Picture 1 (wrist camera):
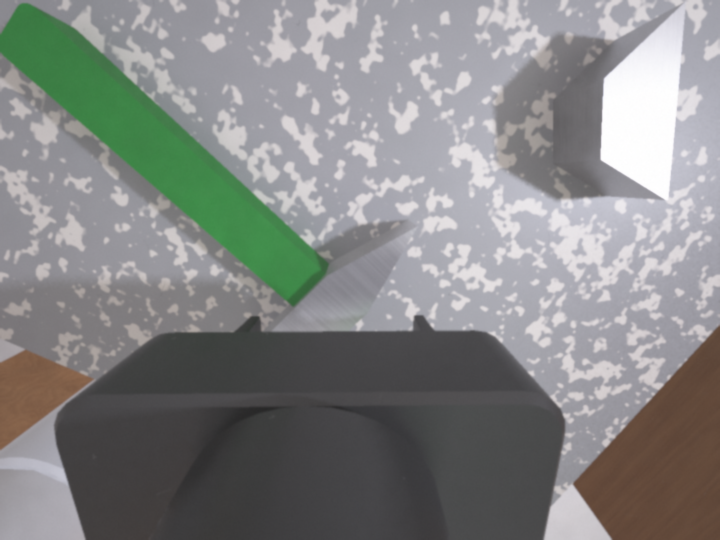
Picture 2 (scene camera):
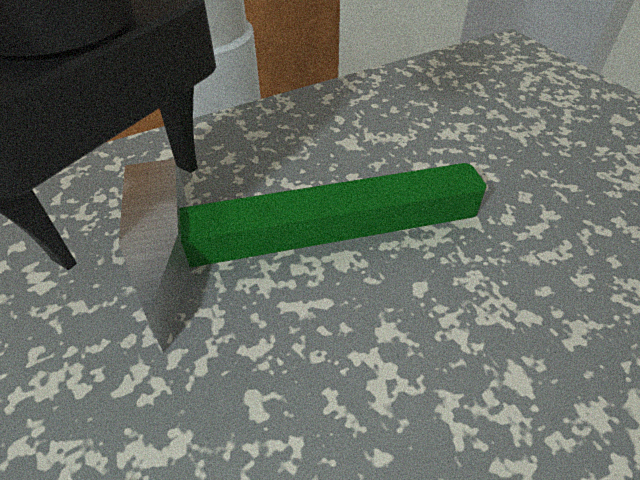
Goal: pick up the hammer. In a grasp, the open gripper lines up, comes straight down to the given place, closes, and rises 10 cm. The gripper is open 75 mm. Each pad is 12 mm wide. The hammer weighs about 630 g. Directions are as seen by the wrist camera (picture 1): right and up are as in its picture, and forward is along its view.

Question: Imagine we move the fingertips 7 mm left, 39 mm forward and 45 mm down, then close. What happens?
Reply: The fingers miss it, and close on air.

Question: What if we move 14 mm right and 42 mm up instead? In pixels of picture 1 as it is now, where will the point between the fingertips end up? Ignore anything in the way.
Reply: [365, 241]

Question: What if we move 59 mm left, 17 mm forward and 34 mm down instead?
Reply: [232, 383]
